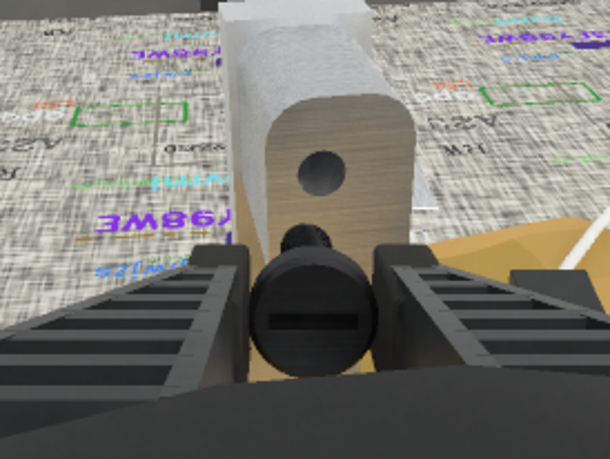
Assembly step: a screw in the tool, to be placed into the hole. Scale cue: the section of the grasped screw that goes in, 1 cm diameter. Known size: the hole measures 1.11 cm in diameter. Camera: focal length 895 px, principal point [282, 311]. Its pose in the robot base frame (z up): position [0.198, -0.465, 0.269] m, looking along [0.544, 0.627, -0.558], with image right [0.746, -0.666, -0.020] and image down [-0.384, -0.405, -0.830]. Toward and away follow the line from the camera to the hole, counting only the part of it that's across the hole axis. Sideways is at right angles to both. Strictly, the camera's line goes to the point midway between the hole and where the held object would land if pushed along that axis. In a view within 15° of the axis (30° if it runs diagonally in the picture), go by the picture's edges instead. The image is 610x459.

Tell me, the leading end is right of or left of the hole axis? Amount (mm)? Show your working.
Leading end at [306, 248], hole at [321, 173]
Gap along the axis ≈ 36.1 mm
Pushed straight in, it lands at [276, 168]
Its miss has a component of 39.5 px left
Scale that way ≈ 4.49 px/mm
Offset = 39.5 / 4.49 = 8.8 mm
Answer: 8.8 mm left

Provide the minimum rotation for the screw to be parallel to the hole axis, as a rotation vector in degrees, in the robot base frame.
[13, -8, 9]

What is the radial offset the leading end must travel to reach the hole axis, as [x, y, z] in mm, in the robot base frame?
[8.6, -5.5, -2.3]

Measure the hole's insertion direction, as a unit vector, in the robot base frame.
[0.54, 0.84, 0.00]

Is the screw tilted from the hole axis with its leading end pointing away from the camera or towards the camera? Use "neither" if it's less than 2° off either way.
away

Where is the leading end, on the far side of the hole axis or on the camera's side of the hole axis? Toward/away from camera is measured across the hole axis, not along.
camera's side

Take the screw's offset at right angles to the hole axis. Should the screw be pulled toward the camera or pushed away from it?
pushed

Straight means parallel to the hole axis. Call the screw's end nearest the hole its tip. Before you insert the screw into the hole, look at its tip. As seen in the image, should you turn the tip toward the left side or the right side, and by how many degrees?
The left side, 3 degrees

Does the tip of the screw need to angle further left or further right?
Further left
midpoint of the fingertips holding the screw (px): [310, 300]
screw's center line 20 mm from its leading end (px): [309, 277]
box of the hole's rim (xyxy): [297, 150, 345, 196]
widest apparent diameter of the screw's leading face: 51 px
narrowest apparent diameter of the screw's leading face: 49 px
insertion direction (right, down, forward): [-0.16, -0.55, 0.82]
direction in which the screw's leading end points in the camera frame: [0.00, -0.32, 0.95]
